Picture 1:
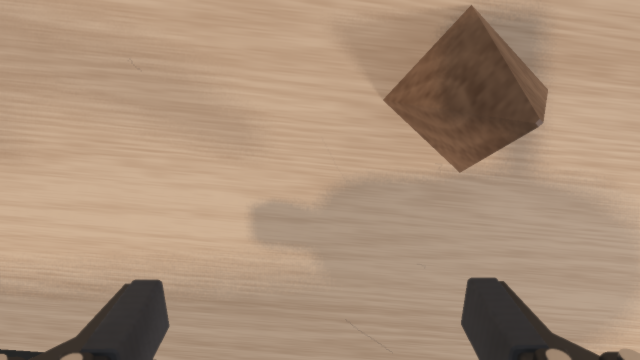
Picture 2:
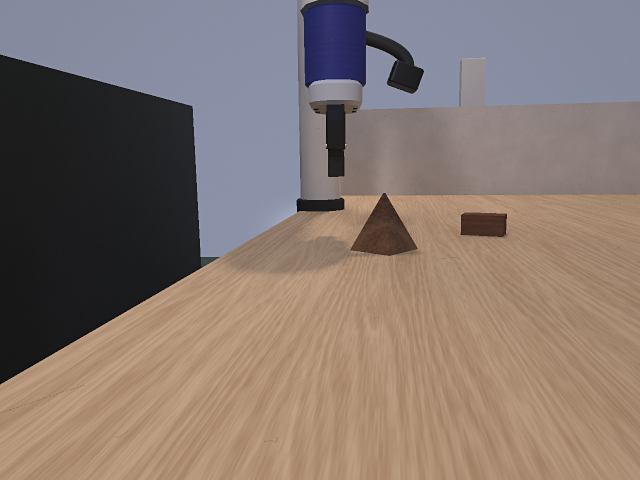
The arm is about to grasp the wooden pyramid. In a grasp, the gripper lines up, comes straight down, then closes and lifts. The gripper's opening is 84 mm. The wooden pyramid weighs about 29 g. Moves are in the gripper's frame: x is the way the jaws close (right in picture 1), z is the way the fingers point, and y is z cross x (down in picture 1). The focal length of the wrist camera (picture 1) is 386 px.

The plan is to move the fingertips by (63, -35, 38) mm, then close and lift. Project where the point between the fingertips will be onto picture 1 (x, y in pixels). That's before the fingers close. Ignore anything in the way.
(496, 147)

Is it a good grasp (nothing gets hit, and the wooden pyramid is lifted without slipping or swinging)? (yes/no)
no

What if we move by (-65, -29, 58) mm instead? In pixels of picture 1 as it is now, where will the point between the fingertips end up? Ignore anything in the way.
(150, 148)

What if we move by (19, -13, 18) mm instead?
(374, 233)
